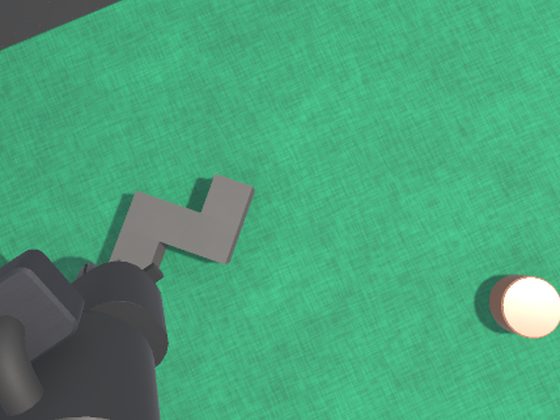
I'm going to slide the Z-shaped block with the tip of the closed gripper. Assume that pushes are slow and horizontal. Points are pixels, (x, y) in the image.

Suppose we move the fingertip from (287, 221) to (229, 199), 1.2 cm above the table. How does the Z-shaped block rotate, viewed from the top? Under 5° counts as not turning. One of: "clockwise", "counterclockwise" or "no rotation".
counterclockwise

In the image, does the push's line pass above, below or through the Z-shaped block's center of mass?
Above it

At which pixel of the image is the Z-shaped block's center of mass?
(184, 227)

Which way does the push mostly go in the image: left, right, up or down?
left
